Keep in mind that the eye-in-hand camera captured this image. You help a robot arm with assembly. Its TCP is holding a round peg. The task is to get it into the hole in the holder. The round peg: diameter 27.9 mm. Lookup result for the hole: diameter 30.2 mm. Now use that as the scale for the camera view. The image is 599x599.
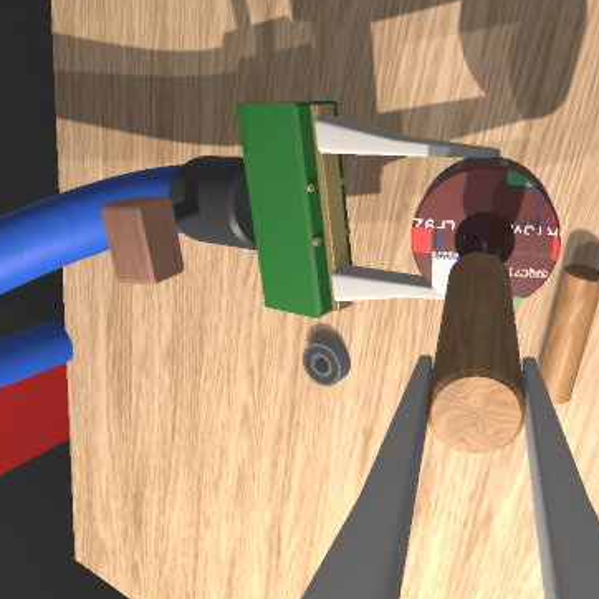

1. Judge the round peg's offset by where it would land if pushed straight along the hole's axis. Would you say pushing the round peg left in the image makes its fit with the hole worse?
Yes
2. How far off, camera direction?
10.0 mm too far from the camera.
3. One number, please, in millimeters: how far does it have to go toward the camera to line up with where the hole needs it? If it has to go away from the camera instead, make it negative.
+10.0 mm
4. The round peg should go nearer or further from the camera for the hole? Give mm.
Nearer, 10.0 mm.
